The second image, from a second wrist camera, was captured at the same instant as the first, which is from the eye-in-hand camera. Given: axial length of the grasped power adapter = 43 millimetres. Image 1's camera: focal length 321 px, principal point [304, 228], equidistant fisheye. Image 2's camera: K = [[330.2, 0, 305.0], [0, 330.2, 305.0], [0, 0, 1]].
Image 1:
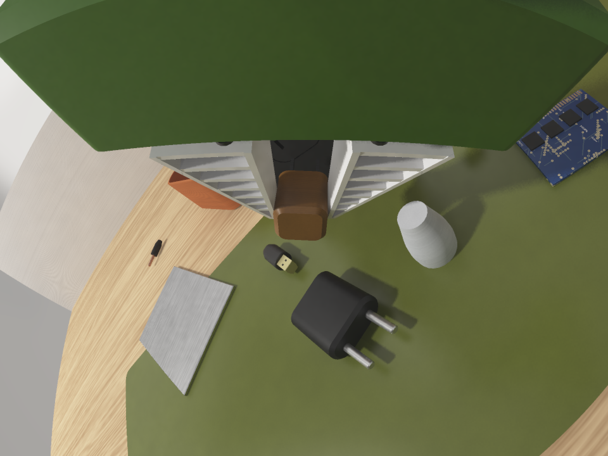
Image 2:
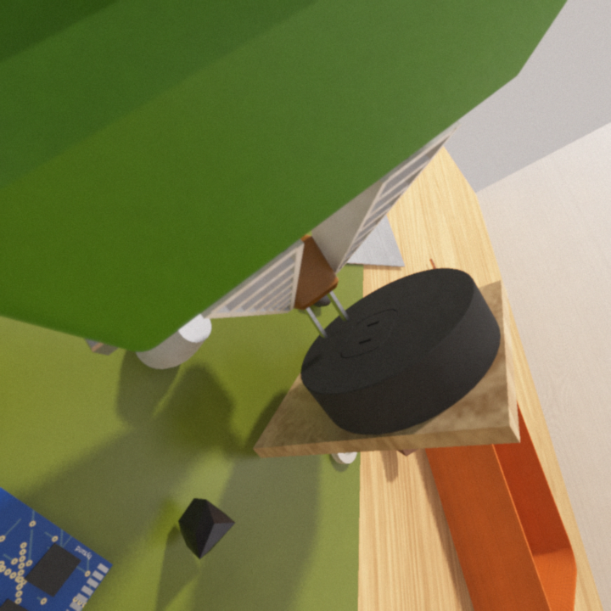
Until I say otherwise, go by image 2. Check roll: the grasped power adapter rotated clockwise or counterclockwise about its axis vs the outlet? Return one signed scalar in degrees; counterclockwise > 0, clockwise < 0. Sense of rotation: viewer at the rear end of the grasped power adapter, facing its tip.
-40
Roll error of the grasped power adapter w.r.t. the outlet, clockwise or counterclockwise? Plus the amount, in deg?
Clockwise, 40 deg
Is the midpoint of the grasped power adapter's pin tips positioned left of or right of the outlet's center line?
Left
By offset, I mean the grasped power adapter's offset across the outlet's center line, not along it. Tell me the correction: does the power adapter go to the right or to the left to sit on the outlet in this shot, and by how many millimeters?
To the right, 11 millimeters
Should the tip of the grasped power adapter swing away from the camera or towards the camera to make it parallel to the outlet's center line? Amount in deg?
Away, 3 deg
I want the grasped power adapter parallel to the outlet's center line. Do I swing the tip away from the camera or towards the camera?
Away
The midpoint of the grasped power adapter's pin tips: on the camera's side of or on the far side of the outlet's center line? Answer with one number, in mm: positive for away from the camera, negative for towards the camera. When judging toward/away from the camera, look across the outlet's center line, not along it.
8
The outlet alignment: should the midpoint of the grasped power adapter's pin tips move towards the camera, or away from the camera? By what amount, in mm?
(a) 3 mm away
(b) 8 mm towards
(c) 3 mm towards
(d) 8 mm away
b
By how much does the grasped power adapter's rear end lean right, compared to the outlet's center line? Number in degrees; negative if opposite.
3
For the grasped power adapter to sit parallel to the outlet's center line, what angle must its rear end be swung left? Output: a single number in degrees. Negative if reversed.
3
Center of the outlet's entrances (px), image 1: [288, 138]
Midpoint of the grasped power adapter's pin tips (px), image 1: [305, 162]
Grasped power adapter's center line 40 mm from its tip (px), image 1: [300, 222]
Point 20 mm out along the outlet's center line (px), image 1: [287, 161]
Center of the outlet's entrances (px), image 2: [368, 332]
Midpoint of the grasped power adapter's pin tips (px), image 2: [336, 328]
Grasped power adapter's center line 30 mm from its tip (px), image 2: [300, 273]
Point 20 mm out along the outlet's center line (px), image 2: [343, 296]
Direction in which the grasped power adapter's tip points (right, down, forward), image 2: [0.54, 0.82, 0.19]
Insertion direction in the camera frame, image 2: [0.57, 0.78, 0.24]
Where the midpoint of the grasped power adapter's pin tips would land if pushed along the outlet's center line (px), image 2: [344, 340]
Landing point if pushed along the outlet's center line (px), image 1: [305, 154]
